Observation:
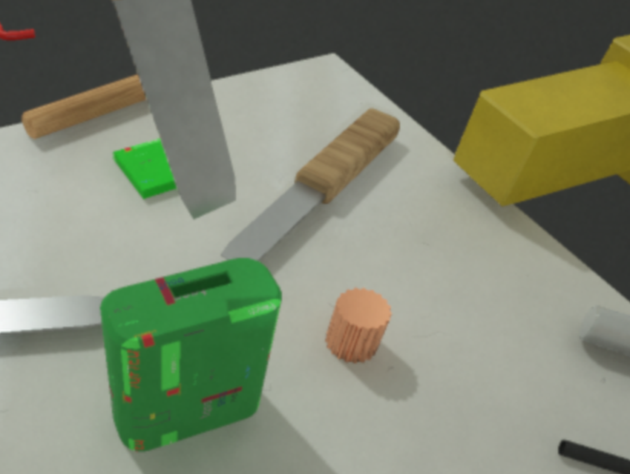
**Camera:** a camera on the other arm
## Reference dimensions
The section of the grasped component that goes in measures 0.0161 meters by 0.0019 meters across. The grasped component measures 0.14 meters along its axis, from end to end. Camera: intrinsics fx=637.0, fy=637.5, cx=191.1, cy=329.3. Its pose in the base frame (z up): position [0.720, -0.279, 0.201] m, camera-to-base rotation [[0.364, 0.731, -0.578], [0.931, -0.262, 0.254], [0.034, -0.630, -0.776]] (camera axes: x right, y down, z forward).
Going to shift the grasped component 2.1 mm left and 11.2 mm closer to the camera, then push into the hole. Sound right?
No. Tilt the grasped component's rear end 16.3° right and 2.0° farther from the camera, pivoting on its tip. Then make that move, and push it straight in.
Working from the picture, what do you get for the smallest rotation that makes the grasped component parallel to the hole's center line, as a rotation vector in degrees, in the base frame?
[-16, 5, 0]
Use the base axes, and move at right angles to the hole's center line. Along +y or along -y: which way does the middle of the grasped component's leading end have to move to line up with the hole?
-y
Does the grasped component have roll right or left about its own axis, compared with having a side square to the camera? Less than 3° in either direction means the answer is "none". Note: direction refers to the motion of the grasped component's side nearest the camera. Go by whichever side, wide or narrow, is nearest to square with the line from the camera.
Right
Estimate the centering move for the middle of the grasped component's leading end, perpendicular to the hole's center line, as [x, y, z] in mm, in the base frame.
[9.3, -6.7, 0.0]
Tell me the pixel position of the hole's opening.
(201, 284)
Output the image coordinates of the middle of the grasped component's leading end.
(214, 209)
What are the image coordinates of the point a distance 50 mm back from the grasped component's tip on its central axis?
(165, 46)
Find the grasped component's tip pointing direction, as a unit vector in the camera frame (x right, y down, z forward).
[0.25, 0.60, 0.76]
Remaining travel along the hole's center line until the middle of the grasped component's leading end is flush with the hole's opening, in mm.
19.8 mm
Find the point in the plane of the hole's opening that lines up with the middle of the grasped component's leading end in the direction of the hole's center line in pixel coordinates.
(210, 258)
